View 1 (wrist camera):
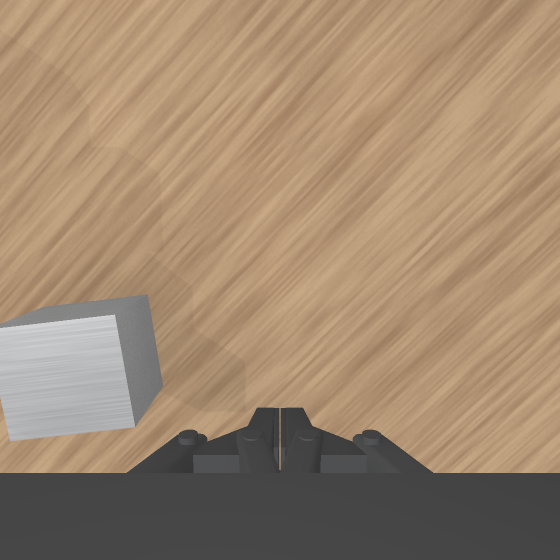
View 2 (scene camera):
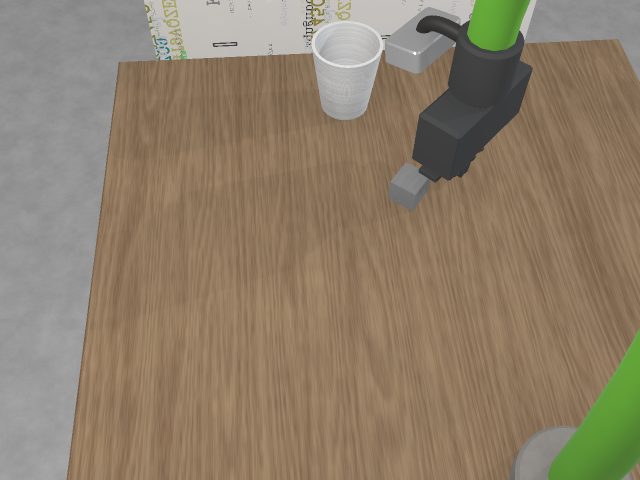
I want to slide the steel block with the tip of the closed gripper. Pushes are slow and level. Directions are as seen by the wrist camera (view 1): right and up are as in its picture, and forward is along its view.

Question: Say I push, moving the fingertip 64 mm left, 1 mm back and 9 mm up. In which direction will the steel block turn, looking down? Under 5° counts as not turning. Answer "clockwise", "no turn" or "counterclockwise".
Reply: clockwise

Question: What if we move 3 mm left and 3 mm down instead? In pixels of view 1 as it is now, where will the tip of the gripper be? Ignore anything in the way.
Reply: [271, 444]

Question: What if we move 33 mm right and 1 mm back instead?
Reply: [394, 435]

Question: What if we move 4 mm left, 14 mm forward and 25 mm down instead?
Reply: [265, 497]

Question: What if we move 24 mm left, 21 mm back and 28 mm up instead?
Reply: [178, 347]

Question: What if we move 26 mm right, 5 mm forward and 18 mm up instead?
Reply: [367, 368]
